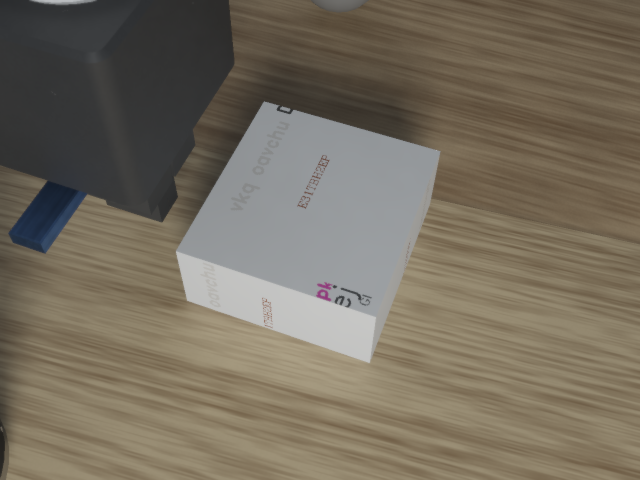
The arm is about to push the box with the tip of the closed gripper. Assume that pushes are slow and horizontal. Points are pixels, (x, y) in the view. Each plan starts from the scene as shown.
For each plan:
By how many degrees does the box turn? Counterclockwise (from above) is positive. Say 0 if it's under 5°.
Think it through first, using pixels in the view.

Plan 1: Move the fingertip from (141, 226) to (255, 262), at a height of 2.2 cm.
Center of mass: (314, 225)
Looking along the push, its line passes 2.7 cm right of the center of mass.
Pushing on the right turns it counterclockwise.
Answer: 23

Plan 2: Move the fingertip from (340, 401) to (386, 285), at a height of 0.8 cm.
Center of mass: (314, 225)
Looking along the push, its line passes 3.3 cm right of the center of mass.
Pushing on the right turns it counterclockwise.
Answer: 28
